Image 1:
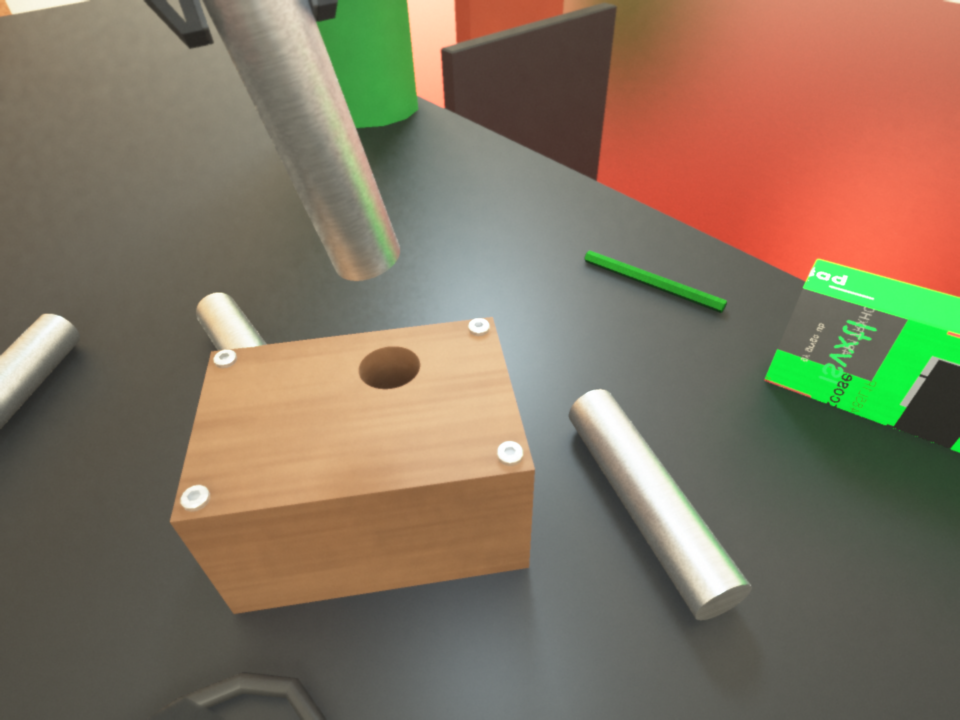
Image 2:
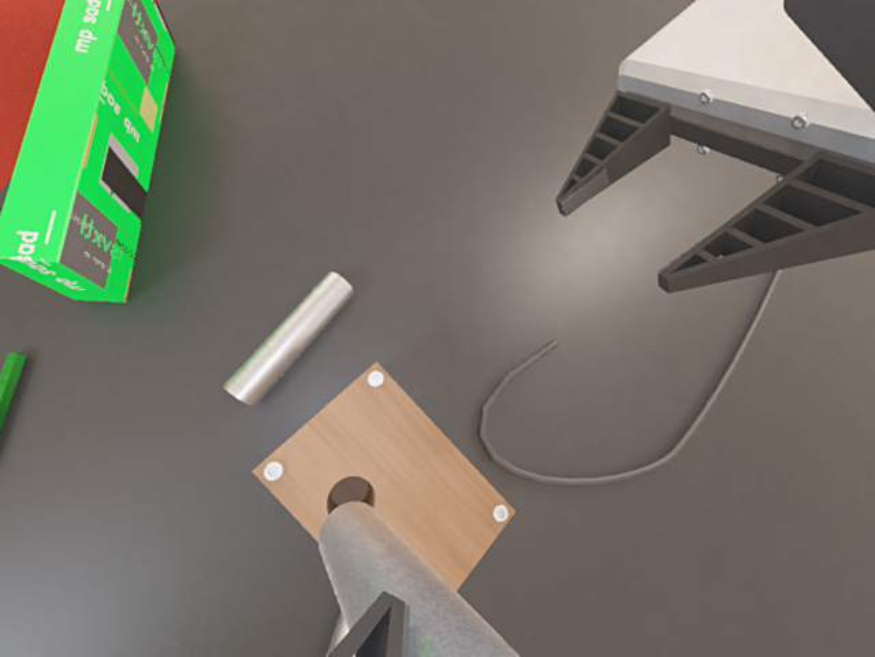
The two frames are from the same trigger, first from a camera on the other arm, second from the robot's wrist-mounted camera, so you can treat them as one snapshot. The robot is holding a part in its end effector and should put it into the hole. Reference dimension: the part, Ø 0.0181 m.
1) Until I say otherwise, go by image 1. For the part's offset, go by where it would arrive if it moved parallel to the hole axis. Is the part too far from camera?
Yes

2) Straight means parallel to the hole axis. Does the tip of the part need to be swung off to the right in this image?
No.

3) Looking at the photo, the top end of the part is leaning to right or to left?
left

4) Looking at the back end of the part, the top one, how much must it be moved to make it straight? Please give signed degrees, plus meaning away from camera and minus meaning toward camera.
+4°
